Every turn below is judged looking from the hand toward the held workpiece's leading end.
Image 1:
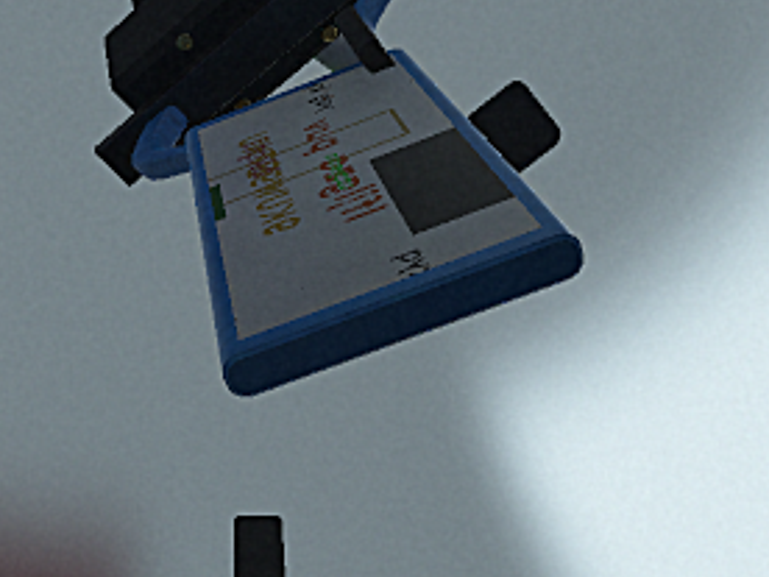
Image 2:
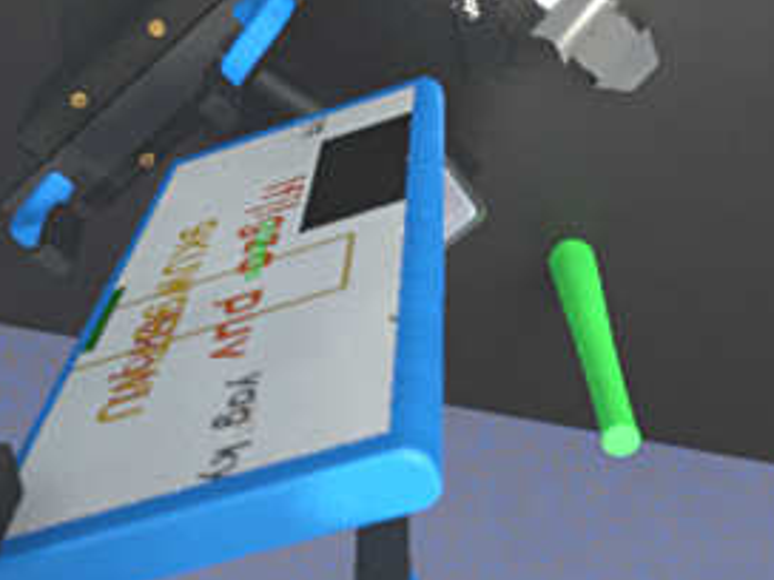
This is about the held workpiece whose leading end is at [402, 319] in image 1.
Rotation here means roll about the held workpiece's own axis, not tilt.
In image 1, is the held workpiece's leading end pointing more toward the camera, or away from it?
toward
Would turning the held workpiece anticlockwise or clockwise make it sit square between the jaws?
clockwise
